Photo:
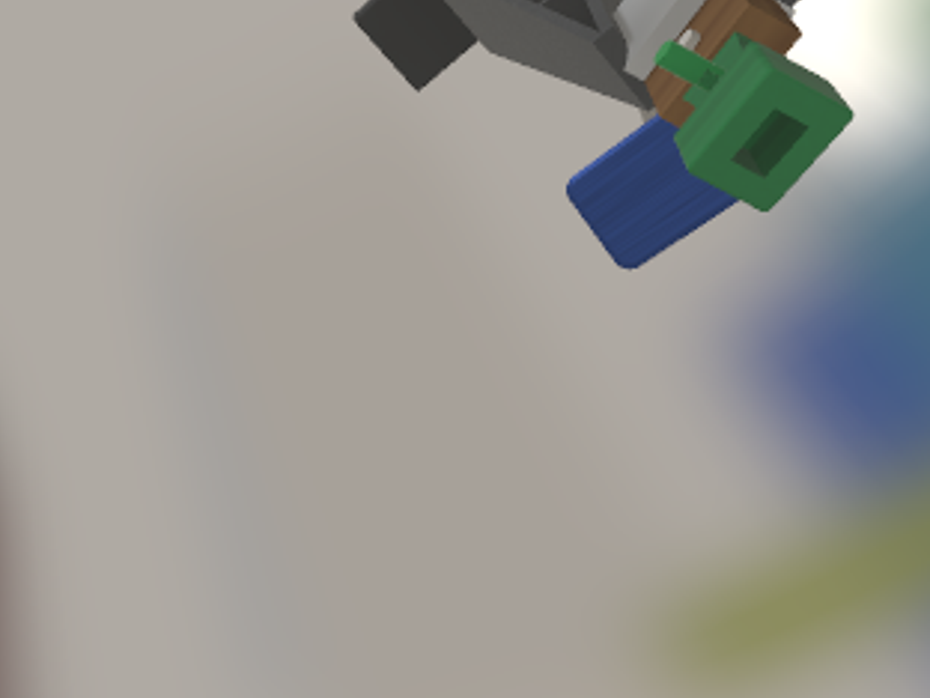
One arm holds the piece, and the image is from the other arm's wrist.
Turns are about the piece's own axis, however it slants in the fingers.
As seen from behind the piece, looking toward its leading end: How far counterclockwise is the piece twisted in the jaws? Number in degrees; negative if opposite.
-19
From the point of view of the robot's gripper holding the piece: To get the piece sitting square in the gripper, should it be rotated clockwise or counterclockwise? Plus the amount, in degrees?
Counterclockwise, 19°
